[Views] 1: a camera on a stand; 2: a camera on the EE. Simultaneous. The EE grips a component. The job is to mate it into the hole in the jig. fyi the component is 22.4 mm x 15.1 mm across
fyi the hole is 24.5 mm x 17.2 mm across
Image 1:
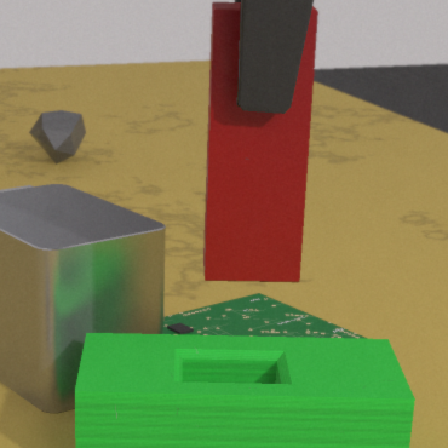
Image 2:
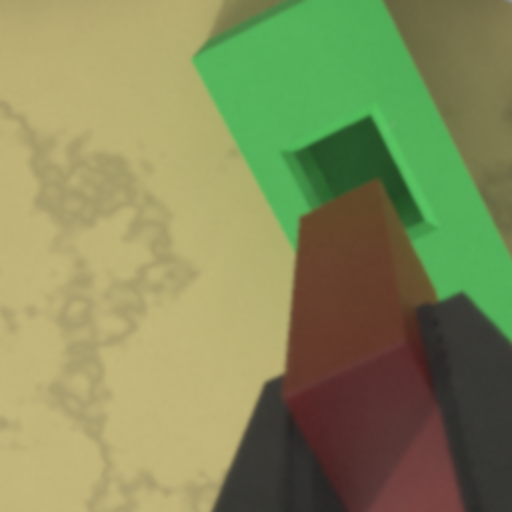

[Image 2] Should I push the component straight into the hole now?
No. Shift the component 3.6 mm closer to the camera. Then push it straight in.
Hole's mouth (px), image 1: [231, 365]
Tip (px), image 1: [250, 271]
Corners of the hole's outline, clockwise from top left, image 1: [182, 351], [277, 353], [282, 380], [182, 378]
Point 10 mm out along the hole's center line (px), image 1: [232, 328]
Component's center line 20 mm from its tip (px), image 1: [254, 190]
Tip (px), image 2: [367, 252]
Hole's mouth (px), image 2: [359, 189]
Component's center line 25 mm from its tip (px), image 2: [374, 313]
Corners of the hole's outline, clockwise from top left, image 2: [292, 154], [371, 115], [426, 223], [348, 260]
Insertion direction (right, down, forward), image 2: [0.03, -0.18, 0.98]
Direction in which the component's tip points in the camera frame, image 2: [0.03, -0.18, 0.98]
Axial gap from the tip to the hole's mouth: 25.2 mm
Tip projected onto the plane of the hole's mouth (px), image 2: [362, 206]
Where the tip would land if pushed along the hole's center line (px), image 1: [245, 367]
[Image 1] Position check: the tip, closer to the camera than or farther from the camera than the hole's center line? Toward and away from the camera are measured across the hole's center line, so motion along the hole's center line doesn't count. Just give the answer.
Closer
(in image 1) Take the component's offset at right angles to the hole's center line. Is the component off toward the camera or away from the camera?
toward the camera
